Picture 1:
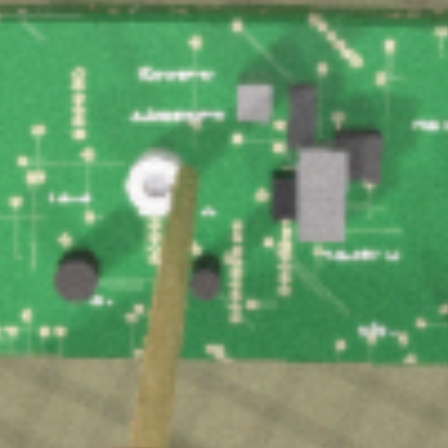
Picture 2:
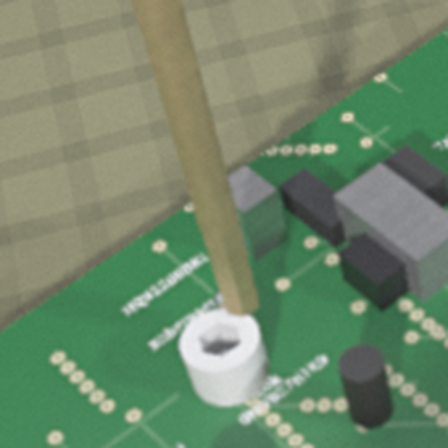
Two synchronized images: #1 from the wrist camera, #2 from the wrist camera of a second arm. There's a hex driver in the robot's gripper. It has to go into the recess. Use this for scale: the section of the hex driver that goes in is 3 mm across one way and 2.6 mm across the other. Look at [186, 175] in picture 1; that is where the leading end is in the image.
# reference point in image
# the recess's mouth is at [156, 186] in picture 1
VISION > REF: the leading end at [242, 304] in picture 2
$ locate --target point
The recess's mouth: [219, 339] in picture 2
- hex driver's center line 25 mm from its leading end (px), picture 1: [176, 248]
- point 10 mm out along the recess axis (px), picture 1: [150, 212]
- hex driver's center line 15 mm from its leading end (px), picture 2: [205, 175]
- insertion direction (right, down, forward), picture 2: [0.05, 0.61, 0.79]
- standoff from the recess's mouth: 0 mm
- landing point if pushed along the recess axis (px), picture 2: [242, 306]
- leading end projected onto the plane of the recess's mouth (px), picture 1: [186, 175]

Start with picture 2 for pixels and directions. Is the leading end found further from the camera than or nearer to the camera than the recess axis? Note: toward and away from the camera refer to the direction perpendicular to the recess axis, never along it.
further

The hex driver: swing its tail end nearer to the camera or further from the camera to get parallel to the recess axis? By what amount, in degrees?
further, 0.8 degrees

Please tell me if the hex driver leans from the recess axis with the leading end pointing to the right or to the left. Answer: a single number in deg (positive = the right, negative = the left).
-0.7

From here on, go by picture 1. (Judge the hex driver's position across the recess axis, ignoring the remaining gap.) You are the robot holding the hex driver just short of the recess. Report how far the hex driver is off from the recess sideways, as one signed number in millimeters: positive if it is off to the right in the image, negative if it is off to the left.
+3 mm

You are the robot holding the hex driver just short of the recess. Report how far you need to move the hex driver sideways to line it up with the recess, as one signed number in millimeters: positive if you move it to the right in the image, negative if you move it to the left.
-3 mm
